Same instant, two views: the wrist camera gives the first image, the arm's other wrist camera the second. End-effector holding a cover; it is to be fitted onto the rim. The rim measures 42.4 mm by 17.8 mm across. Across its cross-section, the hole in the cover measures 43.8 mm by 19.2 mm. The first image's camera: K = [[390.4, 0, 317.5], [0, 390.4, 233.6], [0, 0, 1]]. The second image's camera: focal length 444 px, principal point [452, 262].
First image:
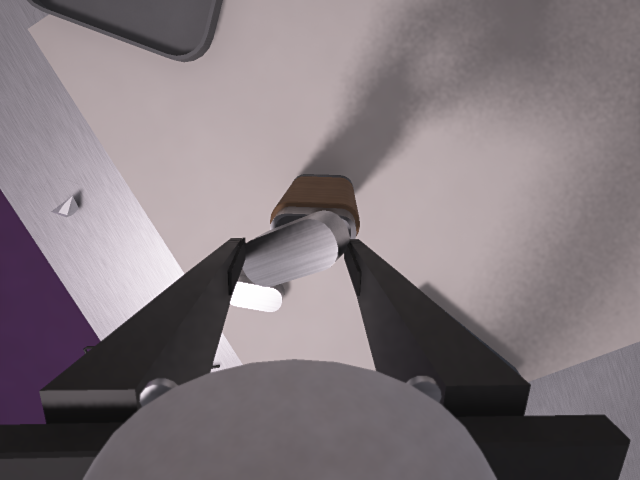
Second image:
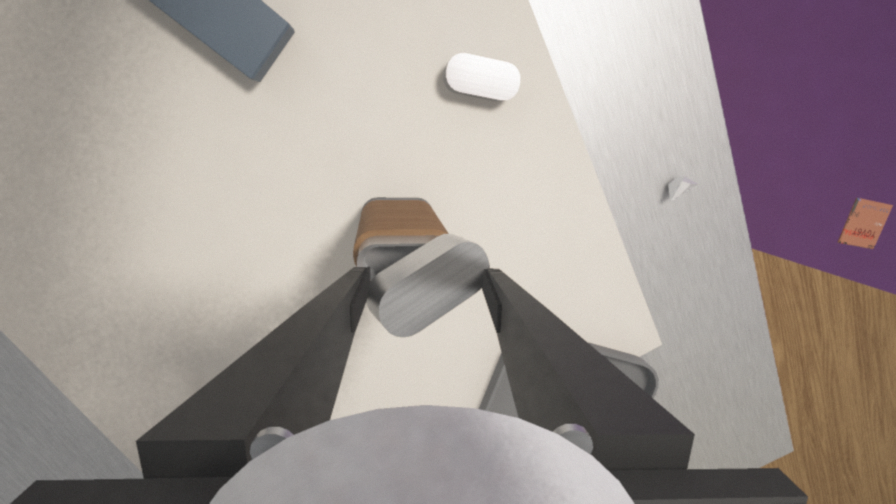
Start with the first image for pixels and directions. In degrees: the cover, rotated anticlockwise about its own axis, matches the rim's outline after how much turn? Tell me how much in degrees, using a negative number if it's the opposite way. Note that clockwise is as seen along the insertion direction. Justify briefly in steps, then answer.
Across its leading end, its midline runs from [292, 221] to [311, 265]
Matched to the rim, that would run from [302, 220] to [301, 266]
So it's rolled about 26° anticlockwise
Answer: -26
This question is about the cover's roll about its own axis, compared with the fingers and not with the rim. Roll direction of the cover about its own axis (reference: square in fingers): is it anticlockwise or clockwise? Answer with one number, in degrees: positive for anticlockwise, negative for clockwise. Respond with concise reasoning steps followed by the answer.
Across its leading end, its midline runs from [292, 221] to [311, 265]
Square in the fingers, that would run from [302, 220] to [301, 266]
So it's rolled about 26° anticlockwise
Answer: 26
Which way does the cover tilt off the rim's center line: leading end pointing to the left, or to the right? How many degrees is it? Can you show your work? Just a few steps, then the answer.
Leading end at [301, 243]
10 mm back along its center line: [292, 250]
If it were straight, that would be at [299, 251]
The difference has a component of 7.4 px to the left
At about 2.38 px/mm, that's 7.4 / 2.38 = 3.1 mm
Its tail end leans asin(3.1 / 10) = 18° that way, so its leading end points to the right
Answer: right, 18 degrees
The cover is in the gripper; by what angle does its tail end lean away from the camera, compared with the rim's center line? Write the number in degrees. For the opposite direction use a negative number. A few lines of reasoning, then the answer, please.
Leading end at [301, 243]
10 mm back along its center line: [292, 250]
If it were straight, that would be at [299, 251]
The difference has a component of 1.8 px further from the camera
At about 2.23 px/mm, that's 1.8 / 2.23 = 0.8 mm
Its tail end leans asin(0.8 / 10) = 5° that way, so its leading end points nearer to the camera
Answer: 5
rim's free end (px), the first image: [312, 232]
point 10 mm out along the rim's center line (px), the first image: [311, 238]
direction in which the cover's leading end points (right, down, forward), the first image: [0.37, -0.27, 0.89]
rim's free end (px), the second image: [407, 263]
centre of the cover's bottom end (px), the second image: [419, 277]
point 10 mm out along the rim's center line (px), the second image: [408, 270]
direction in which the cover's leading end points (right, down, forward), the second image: [-0.46, -0.25, 0.85]
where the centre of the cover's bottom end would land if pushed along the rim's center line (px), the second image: [416, 263]
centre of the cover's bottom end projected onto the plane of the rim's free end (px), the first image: [305, 231]
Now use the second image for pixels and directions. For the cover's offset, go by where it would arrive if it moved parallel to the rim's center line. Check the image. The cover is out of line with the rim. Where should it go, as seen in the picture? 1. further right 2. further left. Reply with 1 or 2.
2
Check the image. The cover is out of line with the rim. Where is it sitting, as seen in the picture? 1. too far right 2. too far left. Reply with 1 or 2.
1
